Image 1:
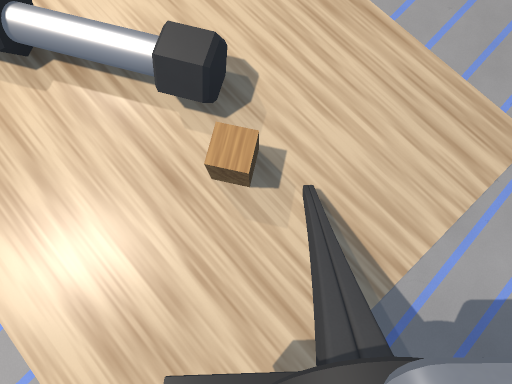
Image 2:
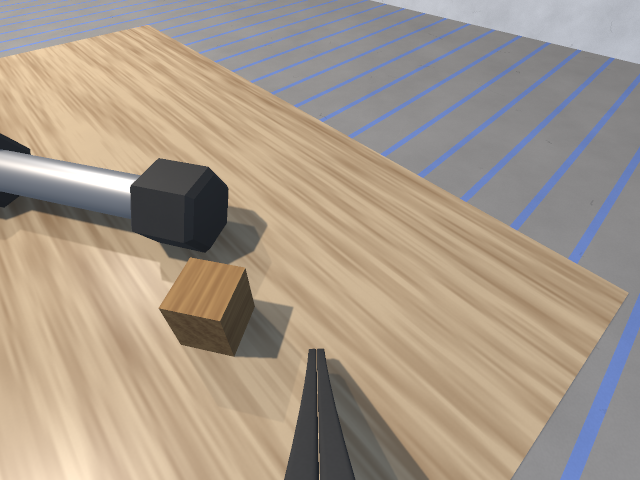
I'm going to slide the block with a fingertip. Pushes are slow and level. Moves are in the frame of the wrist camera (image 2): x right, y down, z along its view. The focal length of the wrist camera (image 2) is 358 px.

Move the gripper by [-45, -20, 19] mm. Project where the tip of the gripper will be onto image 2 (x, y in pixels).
[217, 298]

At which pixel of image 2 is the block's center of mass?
[212, 307]

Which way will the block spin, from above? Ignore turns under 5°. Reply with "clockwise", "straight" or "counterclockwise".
counterclockwise

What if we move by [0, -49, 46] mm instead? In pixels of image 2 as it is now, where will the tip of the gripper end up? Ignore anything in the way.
[317, 234]
